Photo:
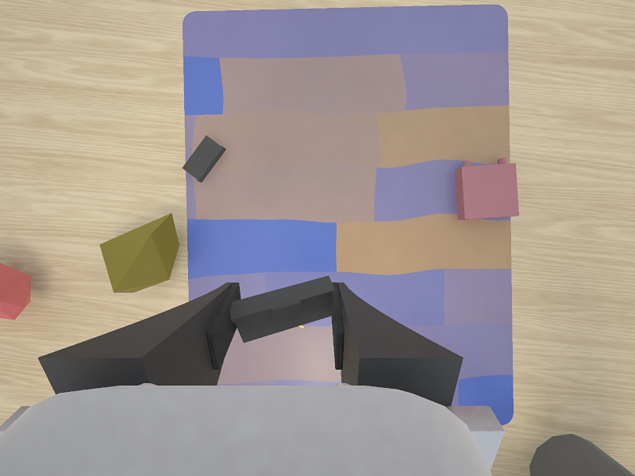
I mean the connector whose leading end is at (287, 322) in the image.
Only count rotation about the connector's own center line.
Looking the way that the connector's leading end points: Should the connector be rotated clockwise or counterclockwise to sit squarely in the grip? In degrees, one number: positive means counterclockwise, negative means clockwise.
-19

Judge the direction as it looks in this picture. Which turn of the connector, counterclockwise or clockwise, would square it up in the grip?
clockwise
